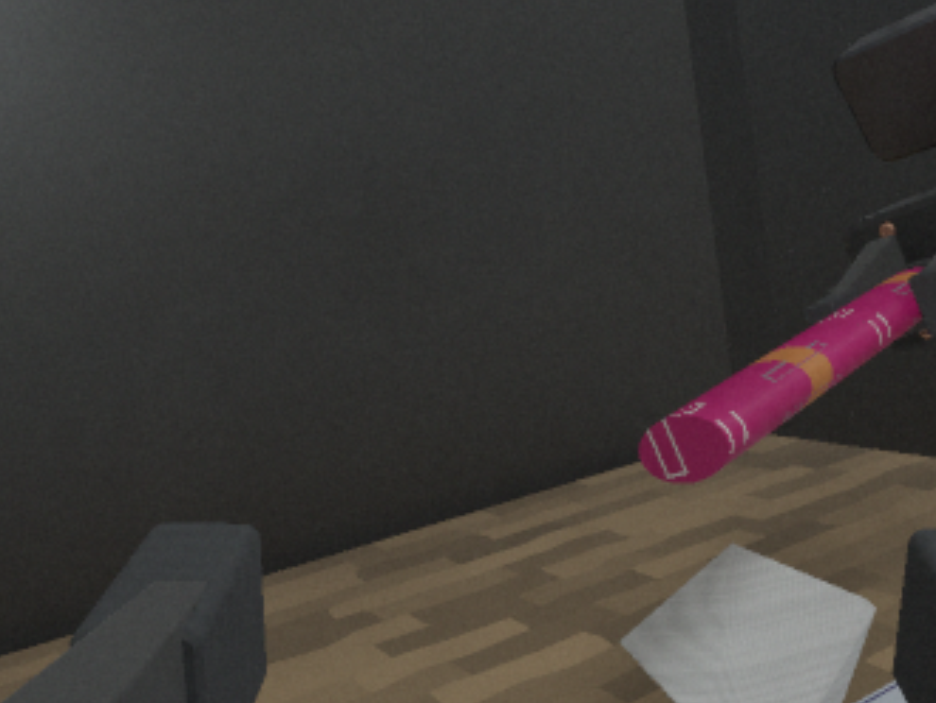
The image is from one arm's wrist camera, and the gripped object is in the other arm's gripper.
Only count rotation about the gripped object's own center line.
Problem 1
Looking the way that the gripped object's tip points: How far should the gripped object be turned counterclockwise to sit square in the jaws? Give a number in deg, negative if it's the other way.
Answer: +3
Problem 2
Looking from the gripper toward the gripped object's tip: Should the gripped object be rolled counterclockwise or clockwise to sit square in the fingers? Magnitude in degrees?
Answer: counterclockwise, 3°
